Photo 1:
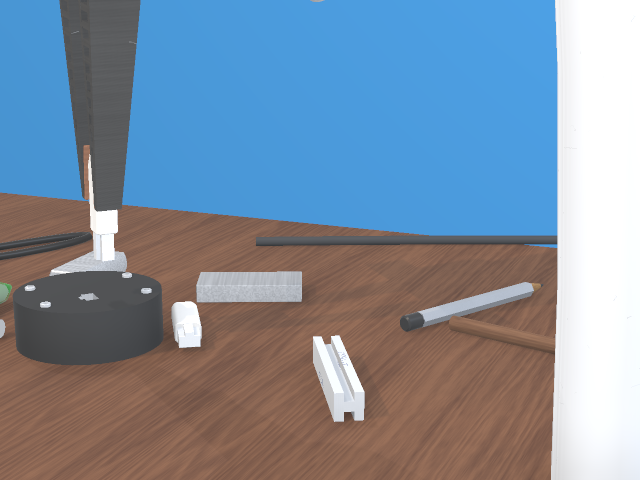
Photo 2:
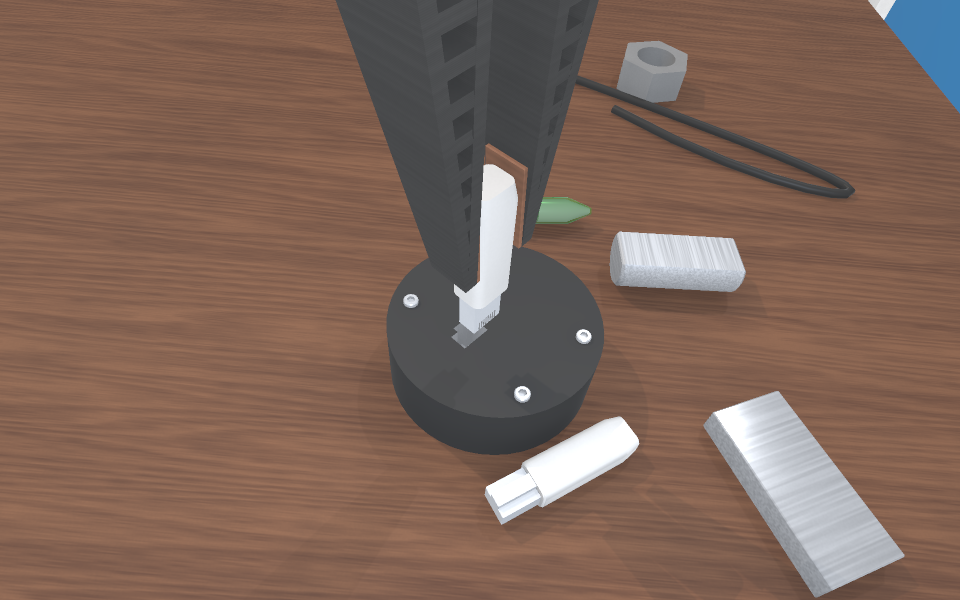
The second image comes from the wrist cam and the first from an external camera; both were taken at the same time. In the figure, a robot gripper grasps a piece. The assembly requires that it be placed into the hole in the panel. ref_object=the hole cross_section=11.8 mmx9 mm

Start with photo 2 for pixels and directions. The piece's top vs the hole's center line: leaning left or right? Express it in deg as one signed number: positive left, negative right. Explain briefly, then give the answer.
Tip at (479, 317)
50 mm back along its center line: (486, 202)
If it were straight, that would be at (490, 198)
The difference has a component of 4.5 px left
At about 3.92 px/mm, that's 4.5 / 3.92 = 1.1 mm
Its top leans asin(1.1 / 50) = 1° that way, so its tip points right
Answer: +1
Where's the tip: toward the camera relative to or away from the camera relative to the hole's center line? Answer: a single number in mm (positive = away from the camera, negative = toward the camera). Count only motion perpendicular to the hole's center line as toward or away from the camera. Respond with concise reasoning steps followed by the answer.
Photo 2: tip at (479, 317), hole at (469, 333)
Photo 1: tip at (105, 258), hole at (89, 296)
Let g be the gap along the axis, d the offset away from photo 2's camera, and s the offset to the right in photo 2
s ≈ 2.8 mm
In photo 2 it looks 5.3 mm out along the axis: 0.59 g + 0.81 d - 0.01 s = 5.3
In photo 1 it looks 20.1 mm out along the axis: 0.96 g + 0.16 d + 0.24 s = 20.1
Solving: g = 21.8 mm, d = -9.3 mm
Answer: -9.3
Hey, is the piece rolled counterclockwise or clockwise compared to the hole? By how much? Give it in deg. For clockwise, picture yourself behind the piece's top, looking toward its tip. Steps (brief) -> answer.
Across its tip, its midline runs from (469, 310) to (489, 325)
Matched to the hole, that would run from (469, 310) to (489, 325)
So it's rolled about 0°
Answer: 0°
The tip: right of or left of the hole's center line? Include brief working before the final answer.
Tip at (479, 317), hole at (469, 333)
Gap along the axis ≈ 21.9 mm
Pushed straight in, it lands at (475, 355)
Its miss has a component of 7.9 px right
Scale that way ≈ 2.81 px/mm
Offset = 7.9 / 2.81 = 2.8 mm
Answer: right
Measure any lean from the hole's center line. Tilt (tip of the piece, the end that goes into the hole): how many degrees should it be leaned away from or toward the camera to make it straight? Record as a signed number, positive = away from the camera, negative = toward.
-2°
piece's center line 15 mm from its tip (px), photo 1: (104, 231)
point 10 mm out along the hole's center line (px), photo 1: (88, 279)
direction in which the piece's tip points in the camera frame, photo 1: [-0.01, 0.96, 0.28]
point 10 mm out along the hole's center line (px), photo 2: (470, 316)
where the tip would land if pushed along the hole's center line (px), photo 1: (107, 297)
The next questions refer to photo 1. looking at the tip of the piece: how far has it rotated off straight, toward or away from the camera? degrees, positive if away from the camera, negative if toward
+2°
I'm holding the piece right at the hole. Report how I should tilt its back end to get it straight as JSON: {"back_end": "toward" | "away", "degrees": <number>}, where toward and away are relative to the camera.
{"back_end": "away", "degrees": 2}
